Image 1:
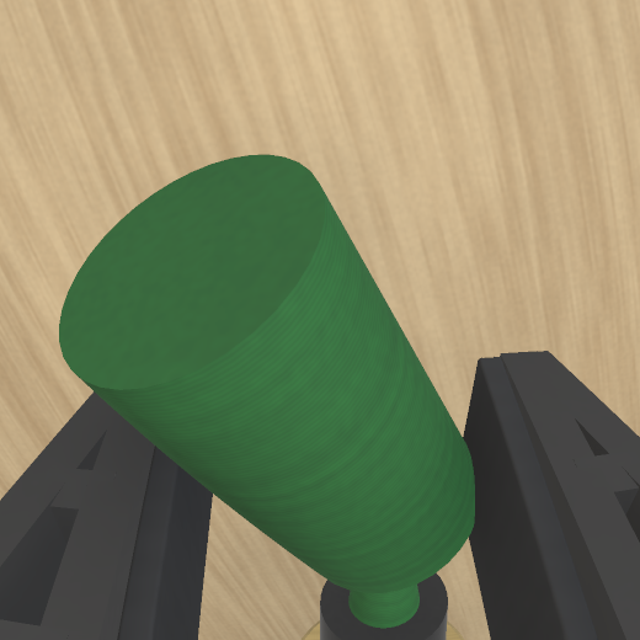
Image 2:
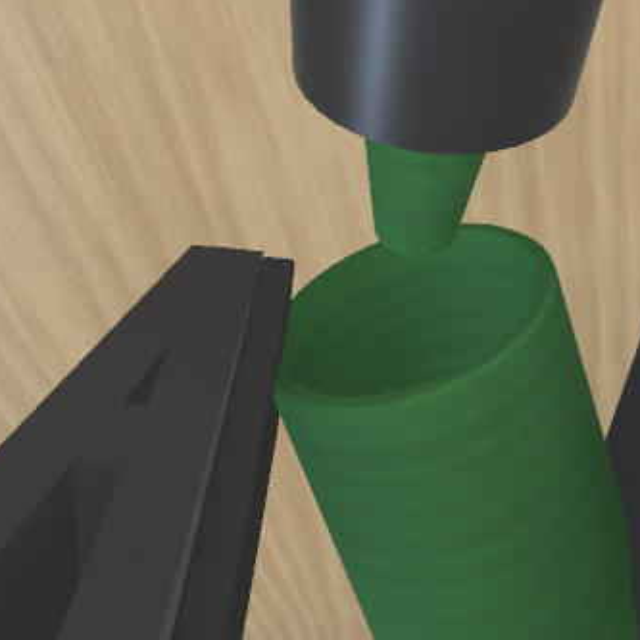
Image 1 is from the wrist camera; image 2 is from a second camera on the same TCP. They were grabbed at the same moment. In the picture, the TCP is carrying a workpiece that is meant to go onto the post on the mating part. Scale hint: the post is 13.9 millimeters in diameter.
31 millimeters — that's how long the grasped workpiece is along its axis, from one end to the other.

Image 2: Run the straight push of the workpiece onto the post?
Not yet. Tilt the workpiece's rear end 23° left and 14° away from the camera, pivoting on its leading end. Then slide it straight on.

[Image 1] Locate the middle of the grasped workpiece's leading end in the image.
(386, 502)

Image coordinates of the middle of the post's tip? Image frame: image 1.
(385, 539)

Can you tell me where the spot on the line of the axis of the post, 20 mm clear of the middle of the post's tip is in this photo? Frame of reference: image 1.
(386, 359)

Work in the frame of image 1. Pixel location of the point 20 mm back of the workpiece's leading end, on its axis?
(276, 375)

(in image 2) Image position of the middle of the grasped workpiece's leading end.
(406, 301)

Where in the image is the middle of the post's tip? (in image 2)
(415, 227)

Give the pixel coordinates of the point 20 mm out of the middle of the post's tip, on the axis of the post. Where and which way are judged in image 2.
(386, 461)

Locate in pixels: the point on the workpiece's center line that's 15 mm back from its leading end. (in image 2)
(481, 515)

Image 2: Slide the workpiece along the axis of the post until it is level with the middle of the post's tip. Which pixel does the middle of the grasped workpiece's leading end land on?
(415, 229)

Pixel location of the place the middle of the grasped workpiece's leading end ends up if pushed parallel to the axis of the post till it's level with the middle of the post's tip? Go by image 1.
(385, 541)

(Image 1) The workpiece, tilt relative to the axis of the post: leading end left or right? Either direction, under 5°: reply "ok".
right

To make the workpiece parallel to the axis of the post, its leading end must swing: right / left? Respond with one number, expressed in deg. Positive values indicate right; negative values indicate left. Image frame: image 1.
-20
